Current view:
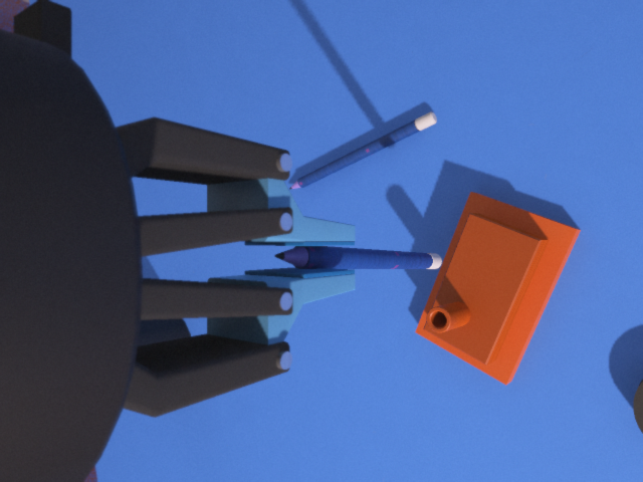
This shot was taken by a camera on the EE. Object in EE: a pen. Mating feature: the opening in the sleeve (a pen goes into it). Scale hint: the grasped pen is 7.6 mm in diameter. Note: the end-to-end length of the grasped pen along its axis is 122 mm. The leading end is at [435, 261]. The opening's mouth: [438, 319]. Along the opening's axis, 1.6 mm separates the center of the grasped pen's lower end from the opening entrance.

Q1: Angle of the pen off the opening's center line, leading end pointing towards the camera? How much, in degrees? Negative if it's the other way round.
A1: -3
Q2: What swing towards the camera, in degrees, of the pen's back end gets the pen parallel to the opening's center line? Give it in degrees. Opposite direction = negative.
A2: -3
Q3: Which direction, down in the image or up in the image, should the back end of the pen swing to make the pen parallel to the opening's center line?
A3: down
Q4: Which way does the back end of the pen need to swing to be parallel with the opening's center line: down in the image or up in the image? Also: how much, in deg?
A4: down, 2°
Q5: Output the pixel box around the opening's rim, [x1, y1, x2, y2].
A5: [430, 311, 445, 328]
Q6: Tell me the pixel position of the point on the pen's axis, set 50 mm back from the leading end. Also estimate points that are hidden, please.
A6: [388, 259]
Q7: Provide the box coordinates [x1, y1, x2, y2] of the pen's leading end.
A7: [429, 255, 440, 266]
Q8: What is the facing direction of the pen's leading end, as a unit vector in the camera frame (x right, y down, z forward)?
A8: [0.57, 0.05, 0.82]
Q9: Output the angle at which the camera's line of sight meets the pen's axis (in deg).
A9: 22°
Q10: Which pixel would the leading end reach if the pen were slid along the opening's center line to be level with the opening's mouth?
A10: [436, 261]
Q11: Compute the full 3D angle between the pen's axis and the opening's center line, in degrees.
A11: 4°
